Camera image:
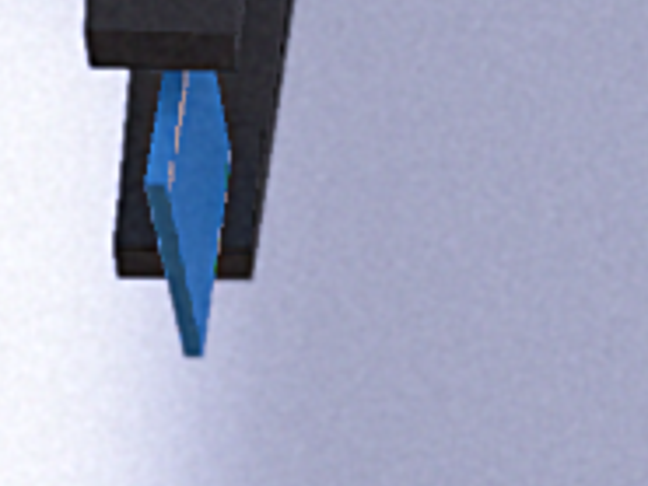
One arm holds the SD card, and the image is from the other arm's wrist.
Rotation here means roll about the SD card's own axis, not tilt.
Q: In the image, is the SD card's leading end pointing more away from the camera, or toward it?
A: Toward
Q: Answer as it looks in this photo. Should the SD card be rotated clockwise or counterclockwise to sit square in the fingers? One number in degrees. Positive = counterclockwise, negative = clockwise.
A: -5
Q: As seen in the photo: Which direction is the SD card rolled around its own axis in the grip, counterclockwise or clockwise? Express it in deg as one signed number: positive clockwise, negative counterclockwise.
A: -5
